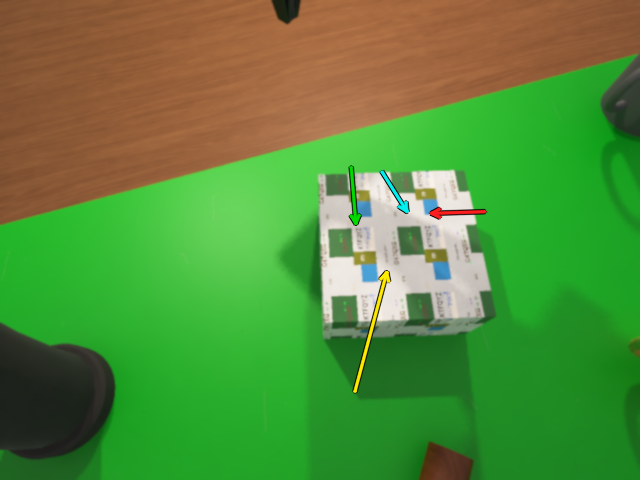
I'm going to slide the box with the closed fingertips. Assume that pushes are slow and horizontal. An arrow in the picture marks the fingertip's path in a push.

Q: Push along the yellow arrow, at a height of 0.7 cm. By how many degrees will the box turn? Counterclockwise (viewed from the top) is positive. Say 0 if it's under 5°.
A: 0
